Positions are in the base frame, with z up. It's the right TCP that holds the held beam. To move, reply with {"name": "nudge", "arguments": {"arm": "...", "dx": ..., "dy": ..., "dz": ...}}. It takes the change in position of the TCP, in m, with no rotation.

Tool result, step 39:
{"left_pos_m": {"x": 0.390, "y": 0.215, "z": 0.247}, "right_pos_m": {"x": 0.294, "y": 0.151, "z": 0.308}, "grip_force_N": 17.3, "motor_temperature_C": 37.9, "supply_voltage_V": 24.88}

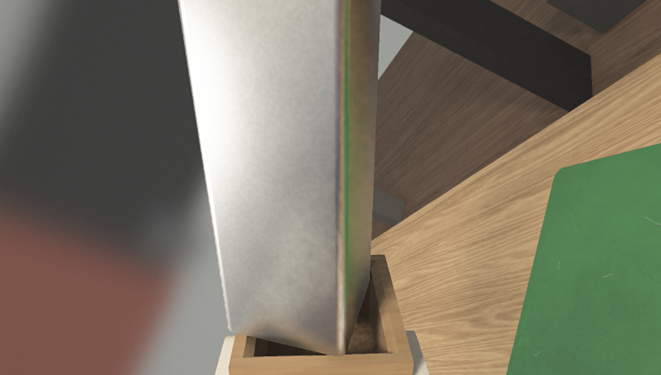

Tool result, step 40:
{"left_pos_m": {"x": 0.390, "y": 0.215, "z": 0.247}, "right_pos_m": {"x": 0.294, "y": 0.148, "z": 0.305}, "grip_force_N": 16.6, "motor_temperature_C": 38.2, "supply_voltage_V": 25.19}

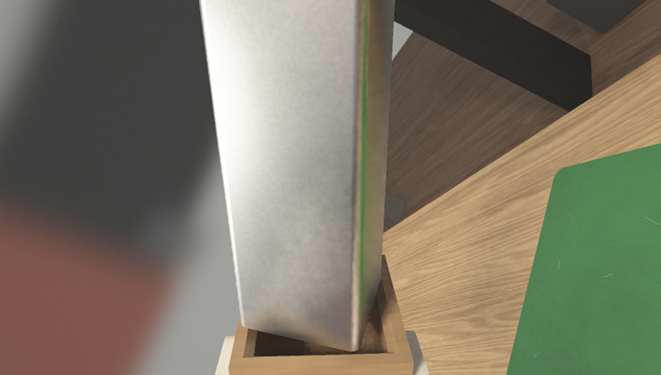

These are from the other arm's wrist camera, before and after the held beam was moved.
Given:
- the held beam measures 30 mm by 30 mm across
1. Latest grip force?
16.6 N
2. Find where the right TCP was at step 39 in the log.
{"x": 0.294, "y": 0.151, "z": 0.308}
